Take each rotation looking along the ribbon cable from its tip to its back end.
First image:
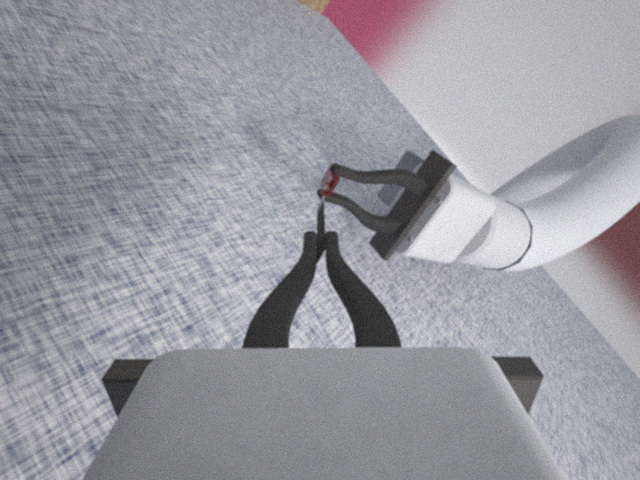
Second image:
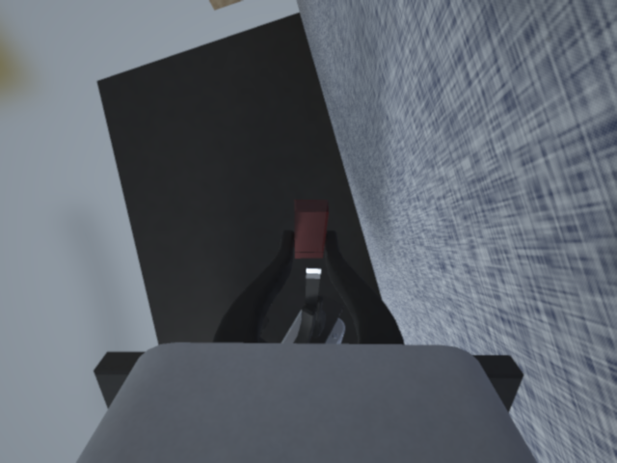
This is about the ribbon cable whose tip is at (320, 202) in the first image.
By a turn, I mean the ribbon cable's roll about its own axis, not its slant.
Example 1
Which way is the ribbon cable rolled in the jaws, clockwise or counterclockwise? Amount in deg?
27 degrees counterclockwise
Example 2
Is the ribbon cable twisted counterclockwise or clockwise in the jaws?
counterclockwise
